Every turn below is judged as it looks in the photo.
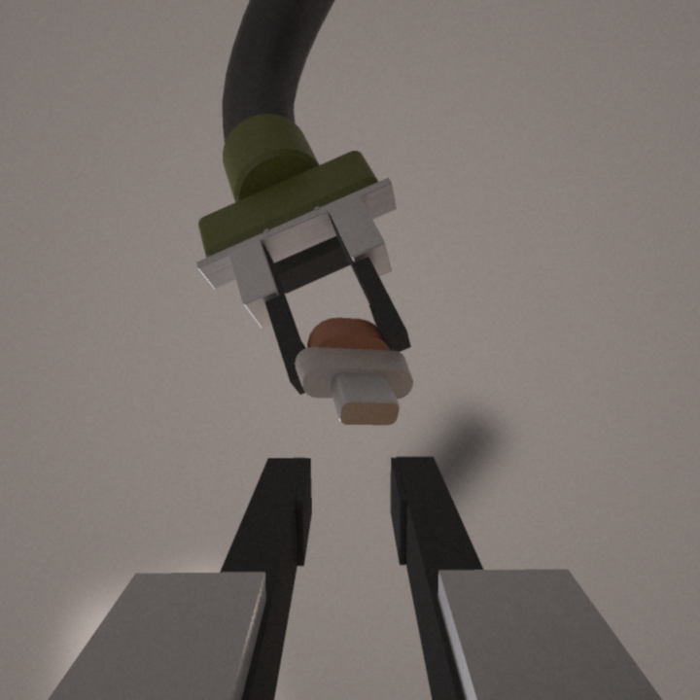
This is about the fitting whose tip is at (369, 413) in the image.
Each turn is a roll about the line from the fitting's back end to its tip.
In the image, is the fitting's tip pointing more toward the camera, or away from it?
Toward
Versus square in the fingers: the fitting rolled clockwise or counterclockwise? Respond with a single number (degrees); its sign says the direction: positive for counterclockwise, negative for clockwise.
-29
